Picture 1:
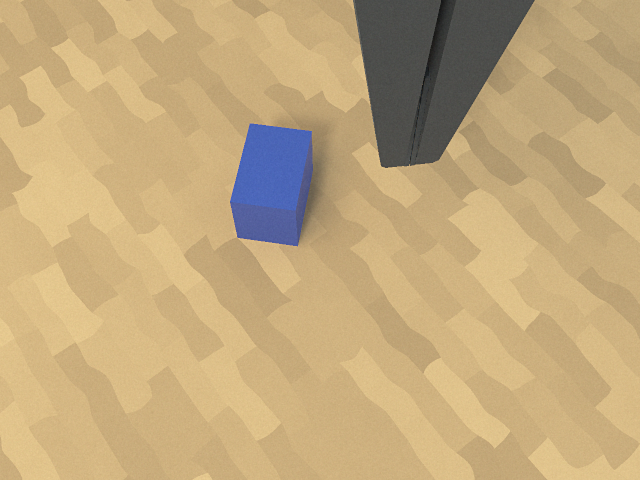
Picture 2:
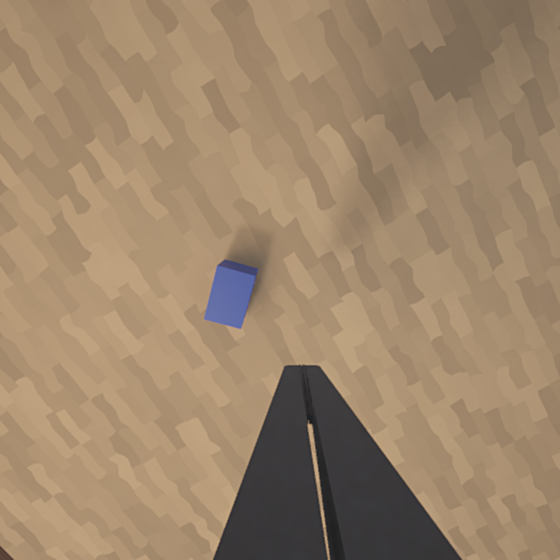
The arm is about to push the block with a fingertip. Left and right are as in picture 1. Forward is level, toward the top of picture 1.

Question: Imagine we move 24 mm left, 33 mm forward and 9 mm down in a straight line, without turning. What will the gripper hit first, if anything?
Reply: Nothing
